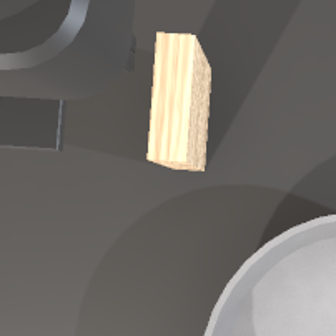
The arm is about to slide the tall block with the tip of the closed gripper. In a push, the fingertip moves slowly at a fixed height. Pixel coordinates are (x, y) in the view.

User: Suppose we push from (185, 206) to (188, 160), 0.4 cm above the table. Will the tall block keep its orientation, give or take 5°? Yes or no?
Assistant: Yes
